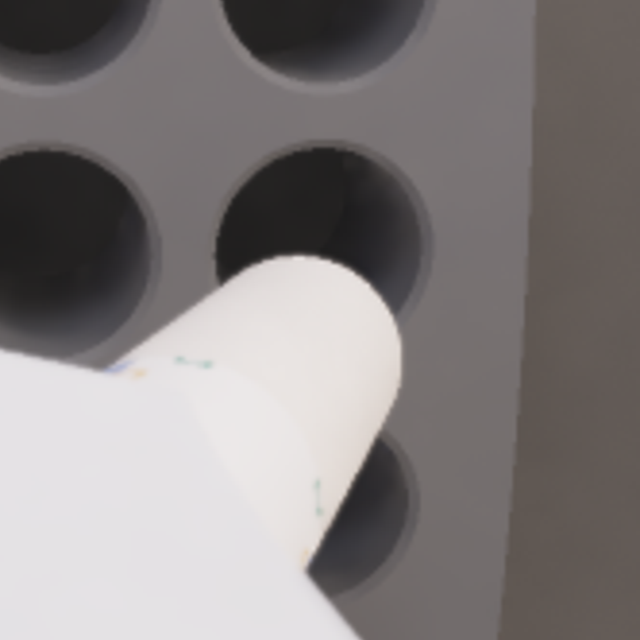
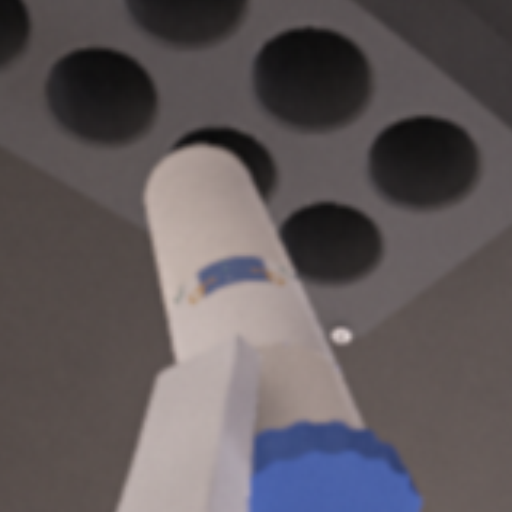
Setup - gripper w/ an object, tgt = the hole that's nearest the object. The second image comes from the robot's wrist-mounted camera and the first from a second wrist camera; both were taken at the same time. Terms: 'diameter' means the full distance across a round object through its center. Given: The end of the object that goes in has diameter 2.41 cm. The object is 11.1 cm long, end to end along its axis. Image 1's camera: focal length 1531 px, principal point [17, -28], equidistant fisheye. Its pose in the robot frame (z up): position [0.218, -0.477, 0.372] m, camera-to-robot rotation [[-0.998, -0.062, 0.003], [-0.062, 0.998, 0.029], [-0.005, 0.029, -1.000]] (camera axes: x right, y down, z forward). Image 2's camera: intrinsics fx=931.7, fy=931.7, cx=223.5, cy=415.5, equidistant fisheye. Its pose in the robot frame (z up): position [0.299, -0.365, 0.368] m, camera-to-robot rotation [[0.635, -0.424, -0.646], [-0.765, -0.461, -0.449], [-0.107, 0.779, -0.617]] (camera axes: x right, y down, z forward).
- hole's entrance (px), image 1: [321, 254]
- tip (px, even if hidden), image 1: [299, 358]
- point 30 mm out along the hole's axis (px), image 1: [373, 312]
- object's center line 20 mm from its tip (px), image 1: [264, 399]
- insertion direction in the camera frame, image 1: [0.00, -0.03, 1.00]
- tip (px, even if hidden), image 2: [198, 194]
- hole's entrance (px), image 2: [219, 174]
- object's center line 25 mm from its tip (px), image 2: [214, 242]
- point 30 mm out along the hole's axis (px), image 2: [204, 253]
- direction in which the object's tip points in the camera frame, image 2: [-0.15, -0.59, 0.79]
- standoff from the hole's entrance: 20.9 mm
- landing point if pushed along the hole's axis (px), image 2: [209, 141]
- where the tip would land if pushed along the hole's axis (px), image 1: [271, 313]

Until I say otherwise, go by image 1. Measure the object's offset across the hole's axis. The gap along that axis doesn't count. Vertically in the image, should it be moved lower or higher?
Higher

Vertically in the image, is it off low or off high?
Low

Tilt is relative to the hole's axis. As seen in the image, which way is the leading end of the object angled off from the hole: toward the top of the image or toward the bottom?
bottom

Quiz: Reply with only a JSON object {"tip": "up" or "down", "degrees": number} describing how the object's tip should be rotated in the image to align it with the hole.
{"tip": "up", "degrees": 3}

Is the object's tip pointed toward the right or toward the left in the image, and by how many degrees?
Toward the right, 21°

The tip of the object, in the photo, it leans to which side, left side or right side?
right
